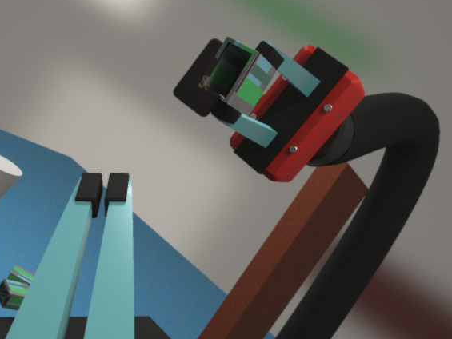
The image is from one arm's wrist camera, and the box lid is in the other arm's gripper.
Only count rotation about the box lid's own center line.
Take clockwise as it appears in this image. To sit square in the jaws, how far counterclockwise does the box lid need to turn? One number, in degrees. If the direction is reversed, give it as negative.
-8
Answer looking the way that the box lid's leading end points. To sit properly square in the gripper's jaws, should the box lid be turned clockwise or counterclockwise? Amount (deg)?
Counterclockwise, 8 deg
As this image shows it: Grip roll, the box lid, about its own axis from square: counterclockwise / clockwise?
Counterclockwise
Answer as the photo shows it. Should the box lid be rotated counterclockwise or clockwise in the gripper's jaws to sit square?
Clockwise
